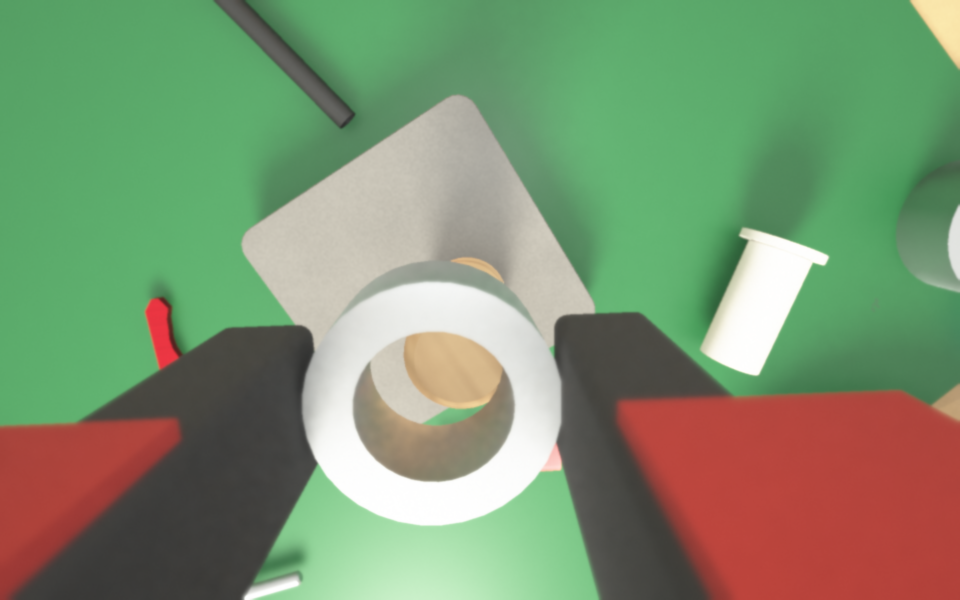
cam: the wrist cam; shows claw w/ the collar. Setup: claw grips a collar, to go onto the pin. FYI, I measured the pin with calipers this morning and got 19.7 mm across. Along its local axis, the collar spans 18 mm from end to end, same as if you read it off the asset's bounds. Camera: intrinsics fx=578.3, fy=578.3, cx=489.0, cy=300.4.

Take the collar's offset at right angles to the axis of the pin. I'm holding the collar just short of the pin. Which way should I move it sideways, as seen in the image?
Right.

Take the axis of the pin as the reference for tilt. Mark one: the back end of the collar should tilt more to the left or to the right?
left

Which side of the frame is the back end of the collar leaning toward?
Right

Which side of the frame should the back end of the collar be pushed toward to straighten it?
Left

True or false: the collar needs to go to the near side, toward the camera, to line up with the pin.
True

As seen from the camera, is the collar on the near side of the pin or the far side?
far
